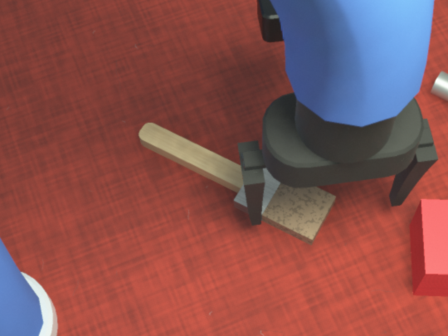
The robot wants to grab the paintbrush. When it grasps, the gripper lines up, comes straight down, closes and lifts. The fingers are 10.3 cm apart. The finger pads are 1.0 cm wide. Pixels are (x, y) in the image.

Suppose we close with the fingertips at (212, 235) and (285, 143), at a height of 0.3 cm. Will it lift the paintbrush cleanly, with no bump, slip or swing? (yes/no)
yes
